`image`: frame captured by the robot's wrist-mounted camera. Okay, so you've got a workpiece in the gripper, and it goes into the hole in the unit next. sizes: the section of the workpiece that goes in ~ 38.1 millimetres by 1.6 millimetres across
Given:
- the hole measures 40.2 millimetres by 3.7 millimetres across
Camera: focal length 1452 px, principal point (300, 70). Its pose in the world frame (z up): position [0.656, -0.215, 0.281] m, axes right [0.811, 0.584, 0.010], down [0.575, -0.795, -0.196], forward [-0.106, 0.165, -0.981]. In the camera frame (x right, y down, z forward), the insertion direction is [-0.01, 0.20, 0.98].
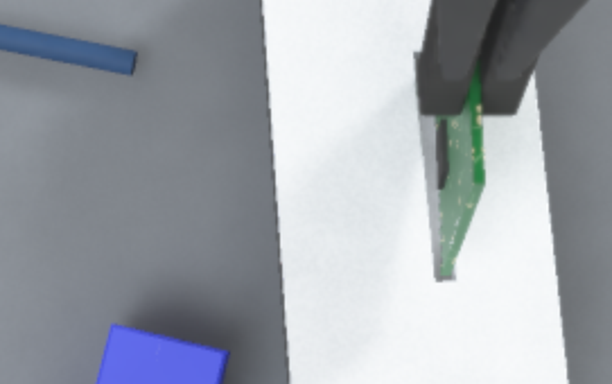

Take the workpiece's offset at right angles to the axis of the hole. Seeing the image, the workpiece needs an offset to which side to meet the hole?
The left
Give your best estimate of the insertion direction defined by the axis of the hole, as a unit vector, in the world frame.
[0.00, 0.00, -1.00]
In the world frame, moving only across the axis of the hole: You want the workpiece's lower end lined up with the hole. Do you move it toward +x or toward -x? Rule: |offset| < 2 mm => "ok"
ok
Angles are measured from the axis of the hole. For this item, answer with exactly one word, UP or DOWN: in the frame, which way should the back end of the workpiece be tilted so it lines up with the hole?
DOWN
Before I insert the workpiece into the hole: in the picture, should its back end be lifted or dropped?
Dropped
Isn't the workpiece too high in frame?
No
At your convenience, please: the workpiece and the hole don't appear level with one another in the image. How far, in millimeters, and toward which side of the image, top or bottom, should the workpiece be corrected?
Toward the top, 0.8 mm
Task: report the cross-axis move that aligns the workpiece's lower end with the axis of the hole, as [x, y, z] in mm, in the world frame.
[-1.1, 0.2, 0.0]
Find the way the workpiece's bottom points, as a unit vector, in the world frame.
[0.12, -0.15, -0.98]
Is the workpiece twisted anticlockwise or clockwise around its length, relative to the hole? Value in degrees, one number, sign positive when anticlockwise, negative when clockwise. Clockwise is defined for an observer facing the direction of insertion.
-4
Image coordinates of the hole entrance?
(434, 164)
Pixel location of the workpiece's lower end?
(441, 166)
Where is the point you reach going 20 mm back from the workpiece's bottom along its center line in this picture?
(452, 125)
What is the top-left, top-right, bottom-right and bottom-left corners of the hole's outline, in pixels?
(413, 51), (434, 50), (456, 280), (434, 282)
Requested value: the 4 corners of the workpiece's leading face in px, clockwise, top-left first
(432, 63), (441, 63), (450, 275), (440, 275)
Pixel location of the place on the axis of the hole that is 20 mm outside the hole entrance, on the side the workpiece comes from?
(447, 147)
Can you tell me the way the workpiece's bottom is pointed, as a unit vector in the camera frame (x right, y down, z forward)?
[0.00, 0.38, 0.92]
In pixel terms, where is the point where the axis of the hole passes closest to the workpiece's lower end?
(436, 161)
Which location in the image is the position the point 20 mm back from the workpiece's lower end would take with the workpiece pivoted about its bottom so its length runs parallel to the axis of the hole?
(454, 149)
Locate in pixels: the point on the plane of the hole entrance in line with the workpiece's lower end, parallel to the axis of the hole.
(439, 169)
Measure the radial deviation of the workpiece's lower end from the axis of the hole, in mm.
1.1 mm
